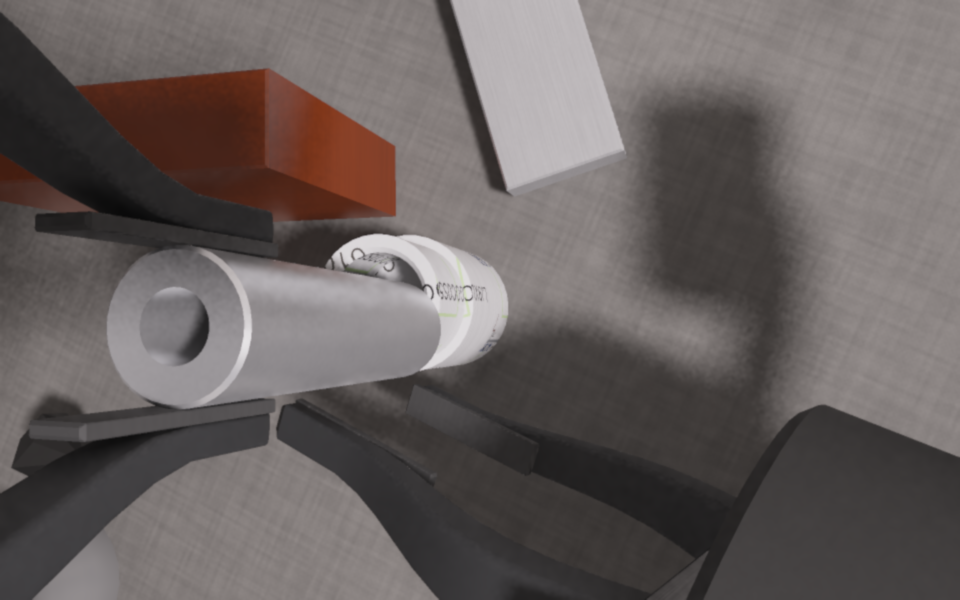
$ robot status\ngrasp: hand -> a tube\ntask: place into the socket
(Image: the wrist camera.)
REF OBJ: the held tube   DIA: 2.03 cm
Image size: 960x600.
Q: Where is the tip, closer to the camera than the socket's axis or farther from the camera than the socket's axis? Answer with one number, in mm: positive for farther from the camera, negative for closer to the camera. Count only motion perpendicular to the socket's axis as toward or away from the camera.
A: -4.6
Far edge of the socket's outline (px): (331, 298)
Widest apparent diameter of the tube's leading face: 95 px
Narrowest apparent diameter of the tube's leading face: 90 px
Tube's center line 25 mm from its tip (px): (349, 329)
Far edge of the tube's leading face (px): (350, 327)
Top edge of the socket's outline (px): (379, 251)
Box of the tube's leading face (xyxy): [350, 282, 440, 377]
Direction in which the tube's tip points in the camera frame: [0.24, 0.04, 0.97]
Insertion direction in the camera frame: [0.24, 0.04, 0.97]
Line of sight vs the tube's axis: 19.7 degrees
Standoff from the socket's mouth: 0.2 mm
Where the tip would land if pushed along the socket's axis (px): (395, 329)
